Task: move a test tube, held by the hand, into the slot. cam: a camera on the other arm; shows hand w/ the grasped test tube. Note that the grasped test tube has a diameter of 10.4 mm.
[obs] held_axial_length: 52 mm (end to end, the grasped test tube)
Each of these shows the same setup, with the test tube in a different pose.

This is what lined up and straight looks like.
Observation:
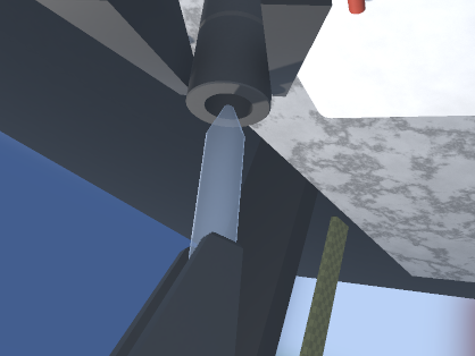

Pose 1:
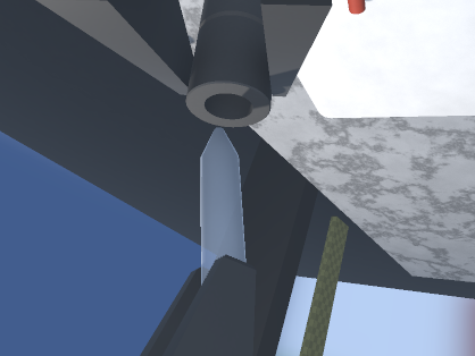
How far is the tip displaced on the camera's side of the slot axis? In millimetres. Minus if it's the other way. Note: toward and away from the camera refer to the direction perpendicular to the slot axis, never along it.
-6.0

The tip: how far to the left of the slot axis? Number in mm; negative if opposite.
2.1

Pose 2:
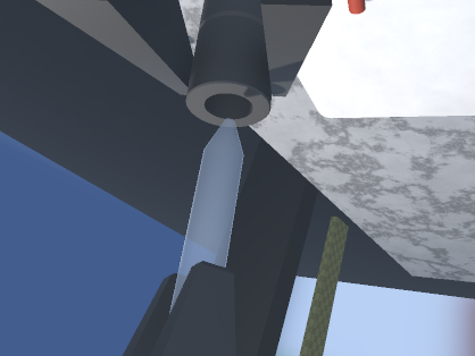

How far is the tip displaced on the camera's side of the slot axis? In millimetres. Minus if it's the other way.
1.9

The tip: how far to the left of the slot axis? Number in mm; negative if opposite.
-0.7

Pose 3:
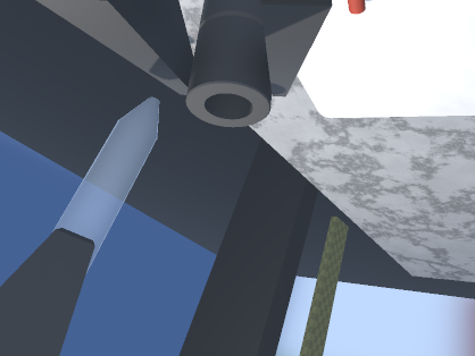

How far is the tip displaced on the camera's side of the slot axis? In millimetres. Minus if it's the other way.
1.9

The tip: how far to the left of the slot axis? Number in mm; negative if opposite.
19.7

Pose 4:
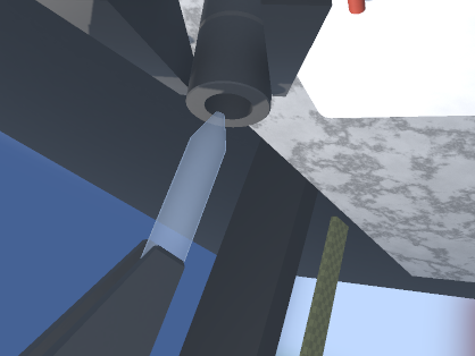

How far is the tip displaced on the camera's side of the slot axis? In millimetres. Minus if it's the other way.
-2.5

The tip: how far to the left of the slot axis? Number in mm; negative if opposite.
2.2

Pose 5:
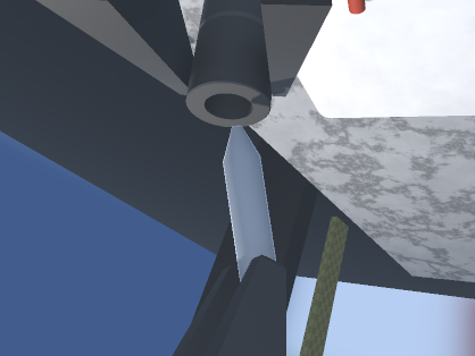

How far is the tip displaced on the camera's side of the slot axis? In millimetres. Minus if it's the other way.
-0.7

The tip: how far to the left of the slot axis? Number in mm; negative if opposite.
-2.7

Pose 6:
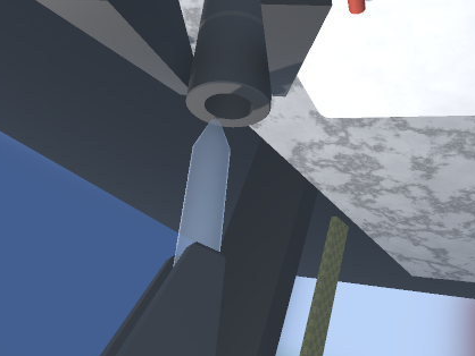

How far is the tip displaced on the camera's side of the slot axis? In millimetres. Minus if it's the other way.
-6.9

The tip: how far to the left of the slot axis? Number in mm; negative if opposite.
3.3

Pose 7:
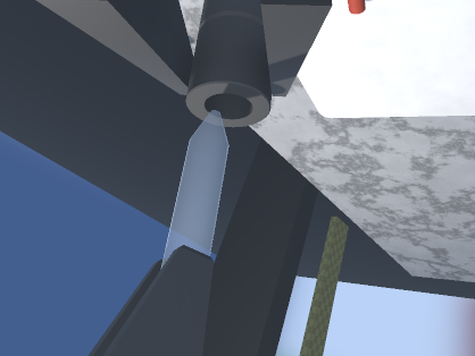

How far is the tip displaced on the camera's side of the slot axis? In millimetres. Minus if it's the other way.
0.6

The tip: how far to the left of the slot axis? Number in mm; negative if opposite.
3.5
